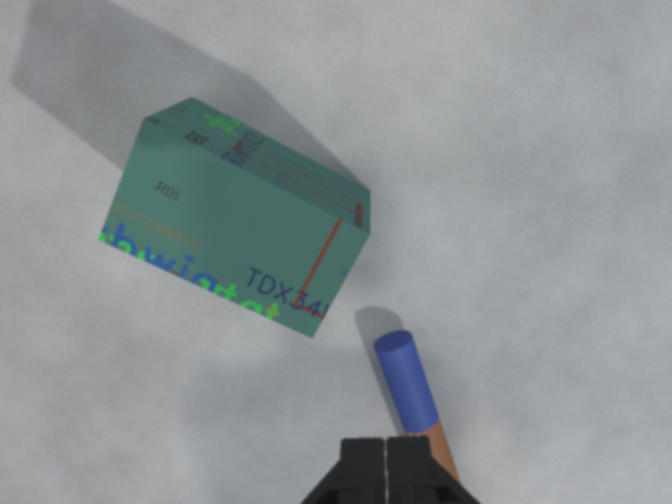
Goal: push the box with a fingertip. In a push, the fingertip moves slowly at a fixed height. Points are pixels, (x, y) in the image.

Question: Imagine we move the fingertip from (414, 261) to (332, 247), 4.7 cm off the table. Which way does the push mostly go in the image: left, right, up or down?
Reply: left

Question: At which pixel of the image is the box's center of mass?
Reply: (249, 212)

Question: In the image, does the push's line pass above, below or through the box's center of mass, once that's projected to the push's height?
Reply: Through it

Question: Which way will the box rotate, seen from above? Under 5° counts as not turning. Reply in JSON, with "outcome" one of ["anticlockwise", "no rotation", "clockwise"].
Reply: {"outcome": "no rotation"}
